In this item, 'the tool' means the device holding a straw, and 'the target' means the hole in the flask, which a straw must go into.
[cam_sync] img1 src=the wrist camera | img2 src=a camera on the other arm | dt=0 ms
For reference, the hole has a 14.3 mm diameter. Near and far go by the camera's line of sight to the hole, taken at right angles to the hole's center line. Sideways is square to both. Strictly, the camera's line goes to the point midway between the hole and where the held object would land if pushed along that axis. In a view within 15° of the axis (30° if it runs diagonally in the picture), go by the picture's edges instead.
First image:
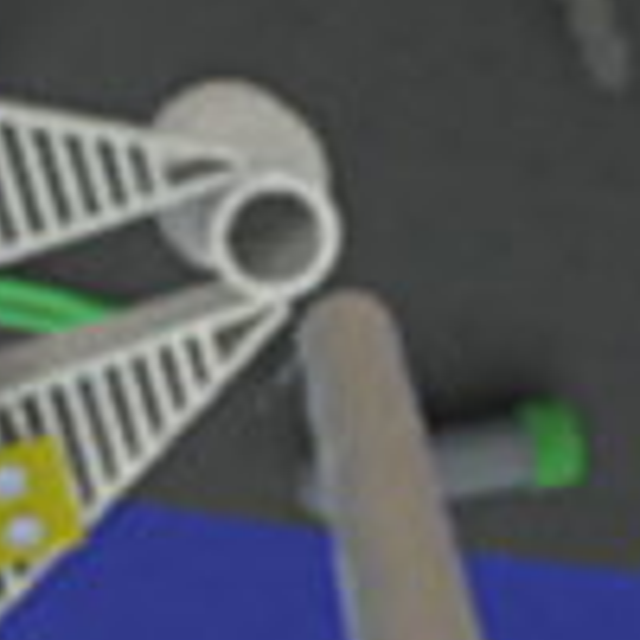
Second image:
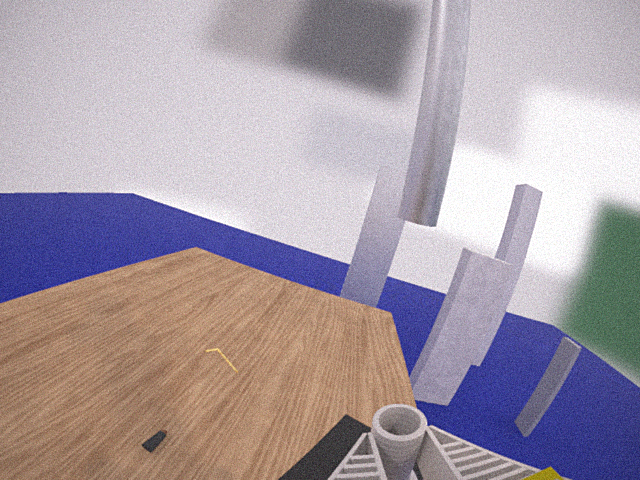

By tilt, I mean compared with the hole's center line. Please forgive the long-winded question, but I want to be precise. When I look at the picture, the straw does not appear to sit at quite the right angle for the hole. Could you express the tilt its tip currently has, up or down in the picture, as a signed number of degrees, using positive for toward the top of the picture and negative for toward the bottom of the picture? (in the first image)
+12°
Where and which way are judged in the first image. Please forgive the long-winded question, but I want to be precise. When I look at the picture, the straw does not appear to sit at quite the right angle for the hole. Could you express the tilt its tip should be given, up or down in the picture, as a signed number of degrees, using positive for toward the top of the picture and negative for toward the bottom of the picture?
-12°
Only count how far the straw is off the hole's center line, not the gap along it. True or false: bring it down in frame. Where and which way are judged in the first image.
True
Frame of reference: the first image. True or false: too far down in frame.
False
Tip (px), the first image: (346, 335)
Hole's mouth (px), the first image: (274, 237)
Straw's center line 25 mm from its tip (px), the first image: (371, 449)
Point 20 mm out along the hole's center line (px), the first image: (295, 266)
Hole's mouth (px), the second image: (400, 420)
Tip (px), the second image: (417, 221)
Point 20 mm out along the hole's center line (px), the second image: (409, 374)
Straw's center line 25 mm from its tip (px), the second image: (437, 122)
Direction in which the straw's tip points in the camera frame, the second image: [-0.17, 0.95, 0.27]
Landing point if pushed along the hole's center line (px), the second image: (393, 422)
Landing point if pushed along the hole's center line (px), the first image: (267, 222)
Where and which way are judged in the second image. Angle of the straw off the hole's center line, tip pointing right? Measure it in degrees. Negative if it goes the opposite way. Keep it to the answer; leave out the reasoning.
-12
